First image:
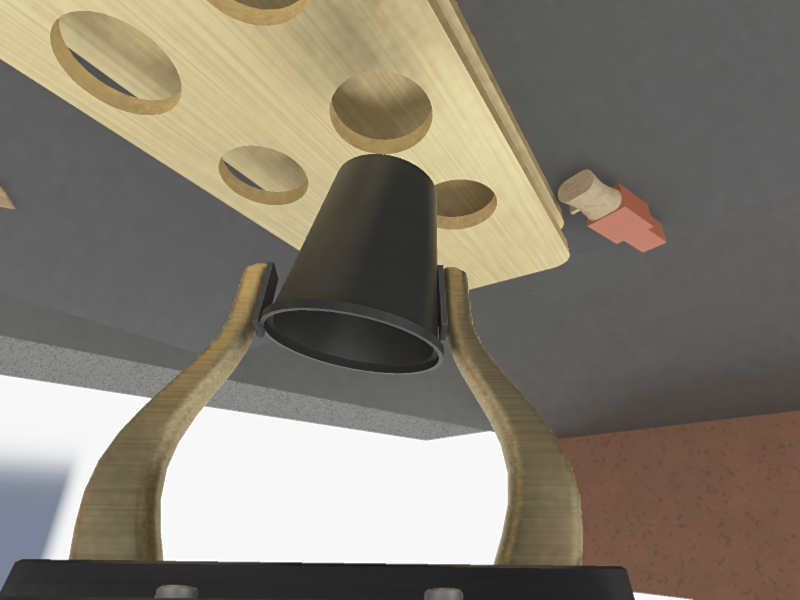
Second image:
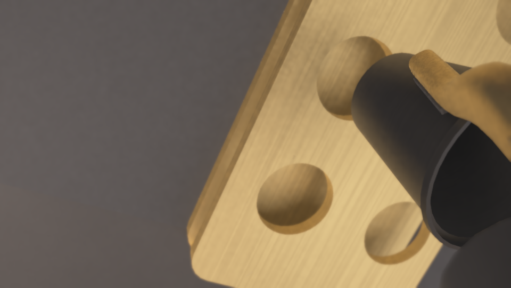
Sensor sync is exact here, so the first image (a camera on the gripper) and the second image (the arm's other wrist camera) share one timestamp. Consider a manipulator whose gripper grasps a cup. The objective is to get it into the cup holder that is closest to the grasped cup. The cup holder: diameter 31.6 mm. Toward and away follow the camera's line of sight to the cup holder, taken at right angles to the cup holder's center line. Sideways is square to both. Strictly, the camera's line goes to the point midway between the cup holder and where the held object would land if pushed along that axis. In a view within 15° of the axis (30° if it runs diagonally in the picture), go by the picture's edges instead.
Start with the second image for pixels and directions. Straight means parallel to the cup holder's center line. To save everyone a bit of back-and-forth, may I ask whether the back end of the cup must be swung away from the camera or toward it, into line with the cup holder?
Toward

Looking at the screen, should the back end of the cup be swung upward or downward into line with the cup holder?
upward

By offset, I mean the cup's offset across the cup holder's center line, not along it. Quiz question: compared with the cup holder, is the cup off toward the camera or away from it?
Toward it

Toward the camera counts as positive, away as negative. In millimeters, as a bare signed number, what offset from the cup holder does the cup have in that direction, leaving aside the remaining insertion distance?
2.5

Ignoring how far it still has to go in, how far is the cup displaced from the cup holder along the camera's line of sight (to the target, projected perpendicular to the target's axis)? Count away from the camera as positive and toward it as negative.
-2.5 mm
